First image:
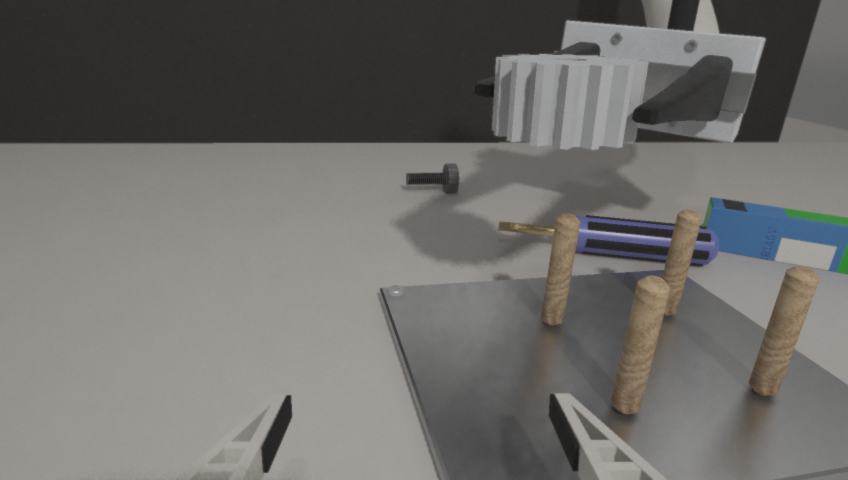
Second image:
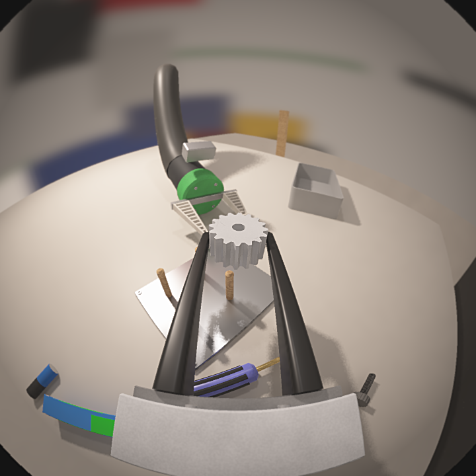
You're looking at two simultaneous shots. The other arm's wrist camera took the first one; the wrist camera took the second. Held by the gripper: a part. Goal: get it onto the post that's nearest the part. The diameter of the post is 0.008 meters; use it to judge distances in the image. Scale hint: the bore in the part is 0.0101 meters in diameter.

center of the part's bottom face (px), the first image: (562, 133)
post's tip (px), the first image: (568, 215)
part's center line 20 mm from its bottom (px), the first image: (569, 68)
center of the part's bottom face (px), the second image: (236, 250)
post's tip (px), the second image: (229, 272)
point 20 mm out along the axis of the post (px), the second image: (229, 256)
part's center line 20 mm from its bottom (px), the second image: (238, 230)
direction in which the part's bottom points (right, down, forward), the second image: [-0.06, 0.80, 0.60]
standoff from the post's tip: 2.68 cm
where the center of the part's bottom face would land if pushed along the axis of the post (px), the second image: (236, 271)
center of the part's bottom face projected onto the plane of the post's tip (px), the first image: (550, 212)

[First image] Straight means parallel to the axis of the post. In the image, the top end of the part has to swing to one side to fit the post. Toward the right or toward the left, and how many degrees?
Toward the right, 2°

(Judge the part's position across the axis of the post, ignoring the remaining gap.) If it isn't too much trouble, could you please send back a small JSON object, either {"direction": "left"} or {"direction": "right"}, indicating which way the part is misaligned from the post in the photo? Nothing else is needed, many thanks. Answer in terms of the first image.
{"direction": "left"}

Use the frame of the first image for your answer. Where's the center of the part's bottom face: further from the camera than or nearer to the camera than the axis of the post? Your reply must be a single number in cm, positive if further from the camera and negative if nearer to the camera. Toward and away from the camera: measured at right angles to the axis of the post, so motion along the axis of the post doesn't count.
0.11

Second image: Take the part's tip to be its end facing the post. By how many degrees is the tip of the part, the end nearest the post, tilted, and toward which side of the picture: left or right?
2° to the left

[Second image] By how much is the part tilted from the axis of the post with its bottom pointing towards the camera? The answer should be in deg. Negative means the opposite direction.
1

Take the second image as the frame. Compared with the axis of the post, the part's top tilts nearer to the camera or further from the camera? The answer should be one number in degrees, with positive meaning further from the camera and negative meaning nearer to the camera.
1
